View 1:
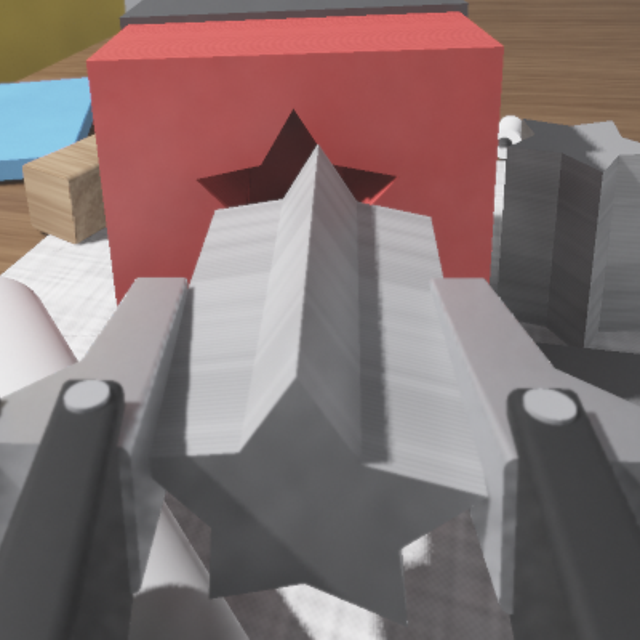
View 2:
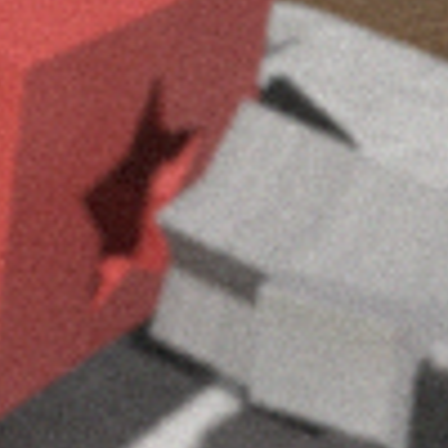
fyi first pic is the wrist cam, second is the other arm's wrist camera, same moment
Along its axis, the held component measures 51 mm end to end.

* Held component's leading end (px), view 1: [320, 242]
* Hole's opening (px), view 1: [296, 207]
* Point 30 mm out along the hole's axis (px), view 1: [297, 300]
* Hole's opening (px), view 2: [139, 198]
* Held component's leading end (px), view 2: [215, 219]
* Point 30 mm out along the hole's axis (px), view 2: [317, 260]
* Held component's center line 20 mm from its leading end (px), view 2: [328, 273]
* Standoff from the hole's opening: 11 mm
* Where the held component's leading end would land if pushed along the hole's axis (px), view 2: [151, 197]
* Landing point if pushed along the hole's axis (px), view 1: [318, 213]

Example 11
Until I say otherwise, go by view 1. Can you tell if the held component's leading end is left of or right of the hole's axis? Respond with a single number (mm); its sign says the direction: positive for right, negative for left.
4

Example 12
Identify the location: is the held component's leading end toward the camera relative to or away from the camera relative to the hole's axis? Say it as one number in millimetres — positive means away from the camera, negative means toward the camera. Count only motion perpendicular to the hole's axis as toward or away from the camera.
1

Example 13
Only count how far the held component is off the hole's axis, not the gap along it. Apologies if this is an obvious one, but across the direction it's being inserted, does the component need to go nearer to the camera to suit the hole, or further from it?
nearer

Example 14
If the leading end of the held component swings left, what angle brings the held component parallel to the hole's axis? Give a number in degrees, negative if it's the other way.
5

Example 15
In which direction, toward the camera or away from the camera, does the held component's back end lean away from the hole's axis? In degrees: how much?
Away, 4°

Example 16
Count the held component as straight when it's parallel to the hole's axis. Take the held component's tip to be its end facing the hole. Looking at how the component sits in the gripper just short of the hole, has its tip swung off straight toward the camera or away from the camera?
Its tip has swung 4° toward the camera.

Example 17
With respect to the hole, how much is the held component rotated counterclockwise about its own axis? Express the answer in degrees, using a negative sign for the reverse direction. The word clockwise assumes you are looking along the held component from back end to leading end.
0
